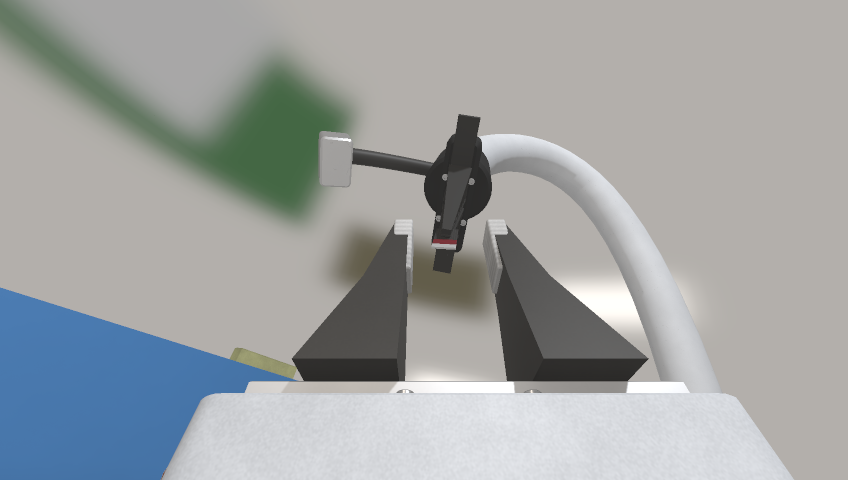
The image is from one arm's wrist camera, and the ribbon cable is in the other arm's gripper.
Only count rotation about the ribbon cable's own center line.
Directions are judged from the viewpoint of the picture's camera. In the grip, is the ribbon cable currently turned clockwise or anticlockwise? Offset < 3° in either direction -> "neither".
Anticlockwise
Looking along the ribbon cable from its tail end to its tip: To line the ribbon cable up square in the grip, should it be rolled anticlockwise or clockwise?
Anticlockwise
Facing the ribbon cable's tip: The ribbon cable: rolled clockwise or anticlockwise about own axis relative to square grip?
Anticlockwise
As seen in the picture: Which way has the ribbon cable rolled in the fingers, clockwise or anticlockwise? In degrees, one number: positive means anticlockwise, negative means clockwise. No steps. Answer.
8
